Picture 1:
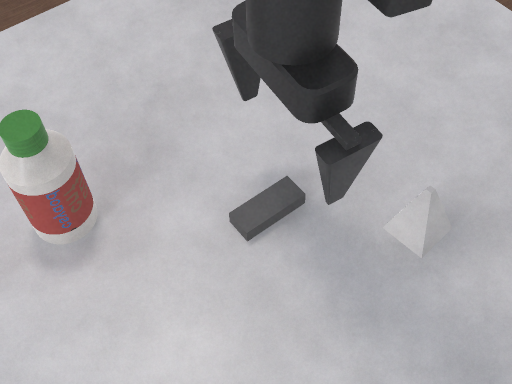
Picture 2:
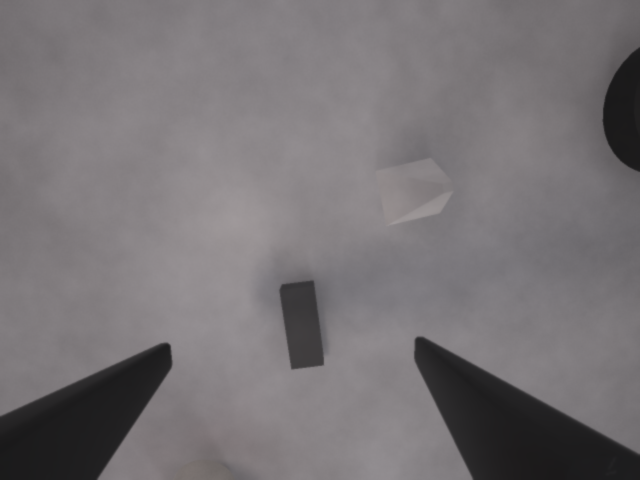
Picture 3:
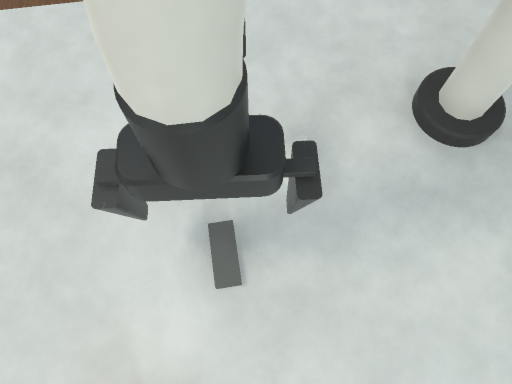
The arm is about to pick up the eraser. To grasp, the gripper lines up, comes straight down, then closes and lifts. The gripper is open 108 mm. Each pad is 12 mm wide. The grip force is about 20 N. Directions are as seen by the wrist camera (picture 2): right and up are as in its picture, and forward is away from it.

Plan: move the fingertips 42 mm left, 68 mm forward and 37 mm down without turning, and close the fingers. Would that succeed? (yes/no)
no
